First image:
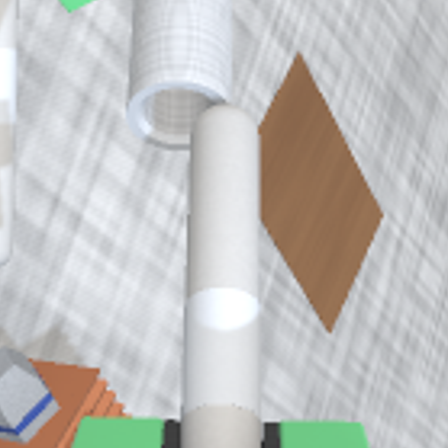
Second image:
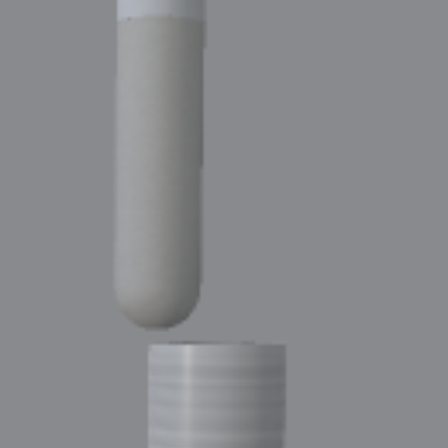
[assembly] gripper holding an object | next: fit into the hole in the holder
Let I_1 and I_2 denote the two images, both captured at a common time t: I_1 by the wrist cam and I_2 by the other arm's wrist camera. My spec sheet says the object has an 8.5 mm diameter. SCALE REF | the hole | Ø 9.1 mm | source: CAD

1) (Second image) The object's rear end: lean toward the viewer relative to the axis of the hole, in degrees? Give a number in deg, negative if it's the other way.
0
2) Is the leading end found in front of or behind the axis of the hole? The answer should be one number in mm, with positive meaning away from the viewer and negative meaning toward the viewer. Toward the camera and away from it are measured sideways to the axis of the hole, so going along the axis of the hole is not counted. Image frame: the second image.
1.6
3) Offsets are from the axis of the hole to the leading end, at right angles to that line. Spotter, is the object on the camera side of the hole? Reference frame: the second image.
No
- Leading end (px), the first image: [224, 113]
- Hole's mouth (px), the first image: [178, 116]
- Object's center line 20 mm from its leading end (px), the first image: [223, 241]
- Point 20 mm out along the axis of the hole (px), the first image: [174, 243]
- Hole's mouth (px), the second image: [217, 343]
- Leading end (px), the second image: [156, 329]
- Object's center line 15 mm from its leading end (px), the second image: [158, 175]
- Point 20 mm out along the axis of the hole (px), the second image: [221, 135]
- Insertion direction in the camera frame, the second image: [-0.01, 1.00, 0.07]
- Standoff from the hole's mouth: 1.2 mm
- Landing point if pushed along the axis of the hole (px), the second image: [156, 341]
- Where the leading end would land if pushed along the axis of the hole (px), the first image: [225, 106]
